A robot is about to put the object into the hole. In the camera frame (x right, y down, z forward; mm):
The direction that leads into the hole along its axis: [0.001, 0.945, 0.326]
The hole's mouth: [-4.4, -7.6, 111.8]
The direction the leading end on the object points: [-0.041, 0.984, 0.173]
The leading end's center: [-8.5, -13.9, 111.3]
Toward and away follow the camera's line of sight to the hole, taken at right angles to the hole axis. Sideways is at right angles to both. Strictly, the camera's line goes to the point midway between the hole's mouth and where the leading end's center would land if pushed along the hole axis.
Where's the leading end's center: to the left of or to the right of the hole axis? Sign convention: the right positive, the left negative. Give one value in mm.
-4.0
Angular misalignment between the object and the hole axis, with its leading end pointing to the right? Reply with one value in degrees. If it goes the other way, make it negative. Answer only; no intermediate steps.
-3
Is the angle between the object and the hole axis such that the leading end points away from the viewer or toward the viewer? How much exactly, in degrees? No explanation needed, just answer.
9° toward
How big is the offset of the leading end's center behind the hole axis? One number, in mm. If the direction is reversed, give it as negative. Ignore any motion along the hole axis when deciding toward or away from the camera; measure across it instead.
1.8
